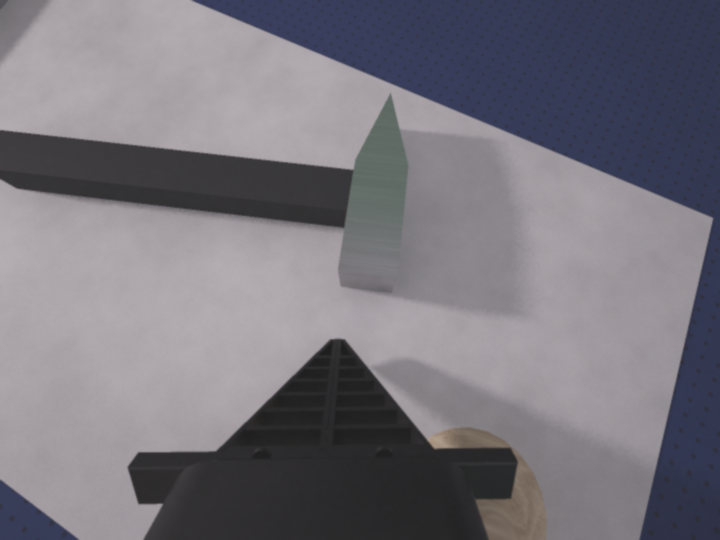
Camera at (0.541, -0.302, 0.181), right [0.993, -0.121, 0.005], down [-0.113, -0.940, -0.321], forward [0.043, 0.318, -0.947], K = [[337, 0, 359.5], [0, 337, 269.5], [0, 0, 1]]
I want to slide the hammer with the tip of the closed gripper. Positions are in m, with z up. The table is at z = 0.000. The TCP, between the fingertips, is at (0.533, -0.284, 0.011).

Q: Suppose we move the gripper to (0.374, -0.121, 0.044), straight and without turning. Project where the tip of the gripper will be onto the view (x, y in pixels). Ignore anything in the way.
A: (7, 68)

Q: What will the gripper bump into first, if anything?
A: Nothing

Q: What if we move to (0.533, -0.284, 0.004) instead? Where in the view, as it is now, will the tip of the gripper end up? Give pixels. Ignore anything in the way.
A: (338, 349)

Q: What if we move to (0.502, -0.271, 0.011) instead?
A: (274, 328)
